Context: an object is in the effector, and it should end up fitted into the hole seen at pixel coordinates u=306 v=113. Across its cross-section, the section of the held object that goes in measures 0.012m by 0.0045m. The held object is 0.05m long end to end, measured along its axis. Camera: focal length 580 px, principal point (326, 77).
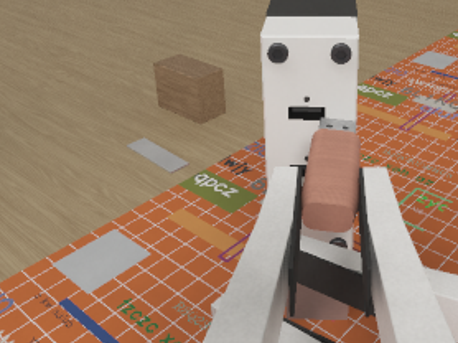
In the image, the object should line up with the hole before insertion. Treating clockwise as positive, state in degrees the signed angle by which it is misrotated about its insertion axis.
+5°
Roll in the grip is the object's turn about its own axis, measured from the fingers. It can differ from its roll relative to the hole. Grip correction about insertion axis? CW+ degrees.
-5°
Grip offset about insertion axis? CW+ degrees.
+5°
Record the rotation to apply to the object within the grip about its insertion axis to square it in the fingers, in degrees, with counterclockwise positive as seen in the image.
+5°
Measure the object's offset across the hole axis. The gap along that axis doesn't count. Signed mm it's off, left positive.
-10.4 mm
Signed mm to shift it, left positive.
10.4 mm
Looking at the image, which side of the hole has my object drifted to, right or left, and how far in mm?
Right, 10.4 mm
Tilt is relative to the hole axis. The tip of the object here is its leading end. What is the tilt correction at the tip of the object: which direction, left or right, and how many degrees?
Left, 3°
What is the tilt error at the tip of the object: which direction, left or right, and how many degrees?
Right, 3°
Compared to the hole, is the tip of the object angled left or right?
Right.
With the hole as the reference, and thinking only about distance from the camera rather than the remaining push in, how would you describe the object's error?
Further from the camera than the target
